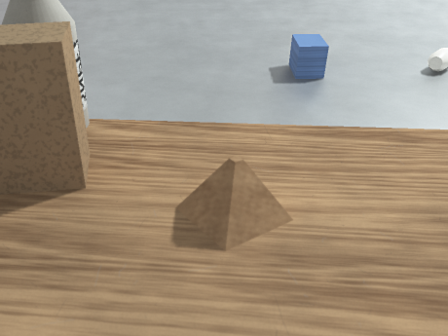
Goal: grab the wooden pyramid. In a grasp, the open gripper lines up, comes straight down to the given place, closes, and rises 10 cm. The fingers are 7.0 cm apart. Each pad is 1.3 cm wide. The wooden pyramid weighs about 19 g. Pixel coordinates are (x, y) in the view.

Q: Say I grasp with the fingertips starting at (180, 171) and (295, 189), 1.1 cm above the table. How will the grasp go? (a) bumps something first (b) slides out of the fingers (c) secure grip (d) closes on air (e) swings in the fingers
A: b
